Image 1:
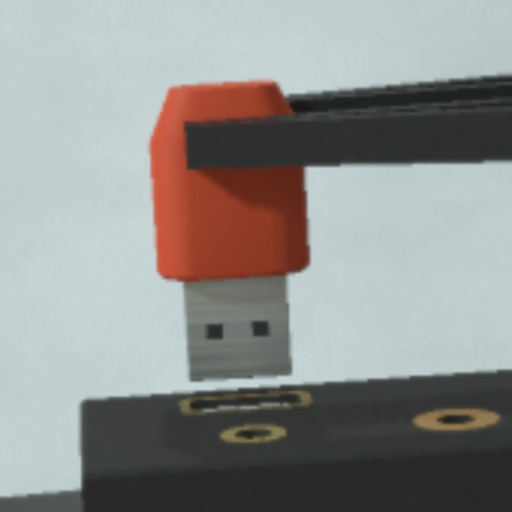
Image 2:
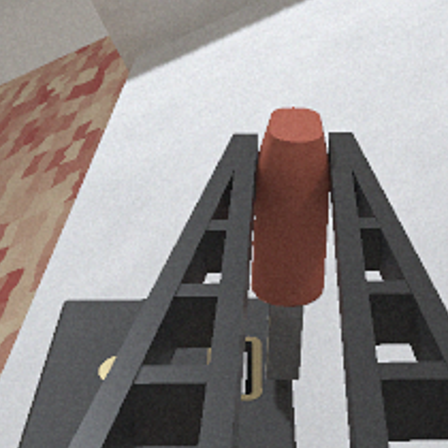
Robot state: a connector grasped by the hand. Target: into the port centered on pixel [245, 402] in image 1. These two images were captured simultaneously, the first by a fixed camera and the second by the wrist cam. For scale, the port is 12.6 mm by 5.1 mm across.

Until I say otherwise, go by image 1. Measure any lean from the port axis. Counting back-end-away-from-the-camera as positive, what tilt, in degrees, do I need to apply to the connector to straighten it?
-2 degrees

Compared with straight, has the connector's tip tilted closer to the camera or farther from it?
Closer to the camera.

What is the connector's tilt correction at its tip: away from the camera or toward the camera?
The tip needs 2° away from the camera.

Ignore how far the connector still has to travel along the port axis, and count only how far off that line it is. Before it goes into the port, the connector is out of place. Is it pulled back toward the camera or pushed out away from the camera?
Pushed out
